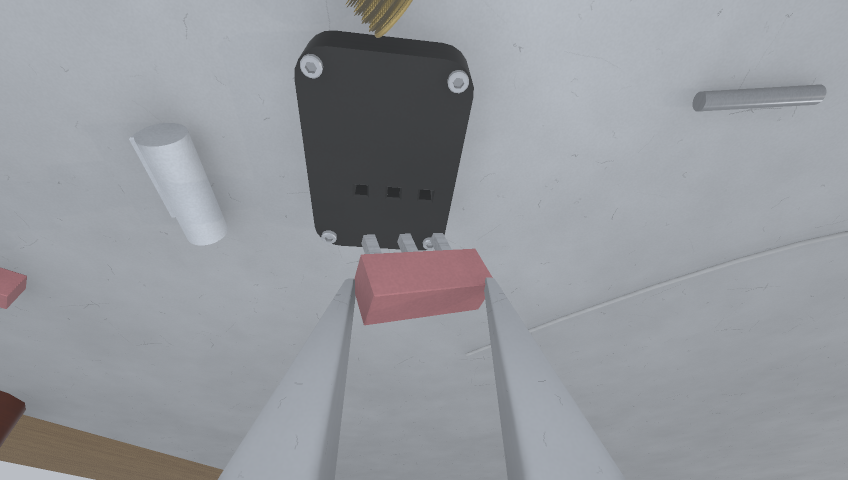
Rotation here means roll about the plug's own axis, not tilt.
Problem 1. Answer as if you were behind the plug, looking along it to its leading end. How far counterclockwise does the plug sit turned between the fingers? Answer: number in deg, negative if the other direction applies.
-18
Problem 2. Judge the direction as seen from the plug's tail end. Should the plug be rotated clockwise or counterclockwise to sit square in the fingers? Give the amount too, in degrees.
counterclockwise, 18°
